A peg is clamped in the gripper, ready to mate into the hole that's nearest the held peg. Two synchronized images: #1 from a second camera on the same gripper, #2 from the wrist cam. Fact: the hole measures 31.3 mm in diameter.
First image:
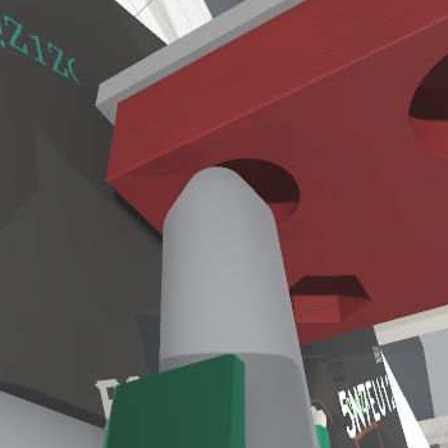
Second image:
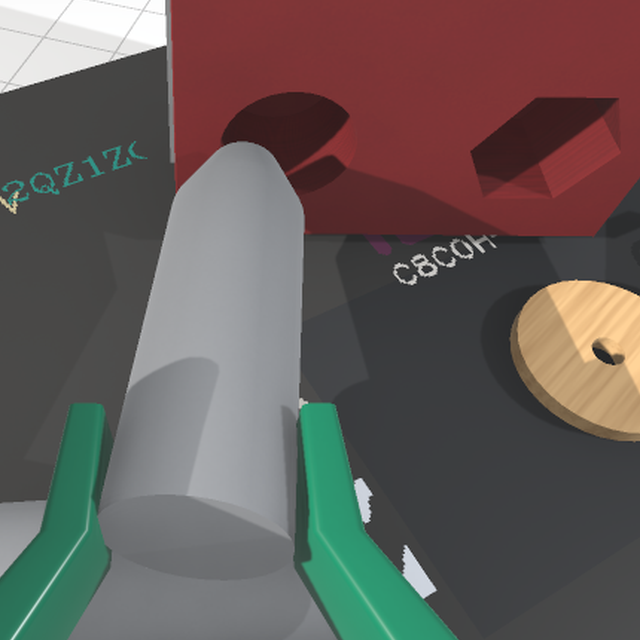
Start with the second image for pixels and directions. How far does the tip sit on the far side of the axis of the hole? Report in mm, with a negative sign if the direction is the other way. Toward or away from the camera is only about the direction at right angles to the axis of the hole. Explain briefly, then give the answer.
The second image: tip at [243, 172], hole at [287, 149]
The first image: tip at [216, 193], hole at [245, 200]
Let g be the gap along the axis, d the offset away from the second image's camera, and s the offset to the right in the second image
s ≈ -10.4 mm
In the second image it looks 3.8 mm out along the axis: 0.68 g + 0.74 d + 0.04 s = 3.8
In the first image it looks -7.9 mm across the axis (right is positive): -0.81 d + 0.59 s = -7.9
Solving: g = 3.8 mm, d = 2.2 mm
So: +2.2
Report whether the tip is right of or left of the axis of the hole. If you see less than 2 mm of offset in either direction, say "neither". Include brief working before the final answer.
Tip at [243, 172], hole at [287, 149]
Gap along the axis ≈ 3.9 mm
Pushed straight in, it lands at [242, 160]
Its miss has a component of 45.6 px left
Scale that way ≈ 4.36 px/mm
Offset = 45.6 / 4.36 = 10.5 mm
So: left
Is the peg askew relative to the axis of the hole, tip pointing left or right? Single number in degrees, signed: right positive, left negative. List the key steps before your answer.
Tip at [243, 172]
50 mm back along its center line: [221, 338]
If it were straight, that would be at [252, 361]
The difference has a component of 27.9 px left
At about 5.45 px/mm, that's 27.9 / 5.45 = 5.1 mm
Its tail end leans asin(5.1 / 50) = 6° that way, so its tip points right
So: +6
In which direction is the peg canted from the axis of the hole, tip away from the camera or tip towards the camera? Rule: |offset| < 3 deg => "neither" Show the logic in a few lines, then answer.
If it were straight, the peg would be seen about 44° from end-on
It's seen about 36° from end-on
Its tail end leans 44 - 36 = 8° towards the camera, so its tip points away from the camera
So: away
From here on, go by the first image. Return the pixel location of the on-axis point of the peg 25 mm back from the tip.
[221, 253]
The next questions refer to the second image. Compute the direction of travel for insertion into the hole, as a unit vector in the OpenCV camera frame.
[0.00, -0.83, 0.56]
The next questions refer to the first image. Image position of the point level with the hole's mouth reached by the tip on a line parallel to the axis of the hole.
[216, 183]
